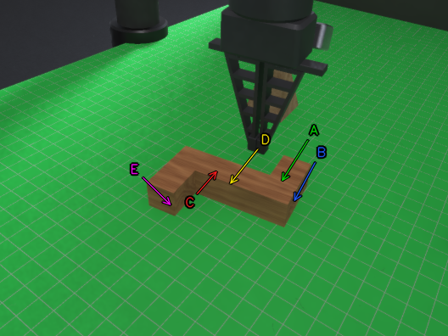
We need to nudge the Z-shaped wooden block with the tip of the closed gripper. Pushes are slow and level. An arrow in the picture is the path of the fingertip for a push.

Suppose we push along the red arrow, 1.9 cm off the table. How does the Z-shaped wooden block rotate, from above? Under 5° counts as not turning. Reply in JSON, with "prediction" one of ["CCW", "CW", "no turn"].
{"prediction": "CW"}
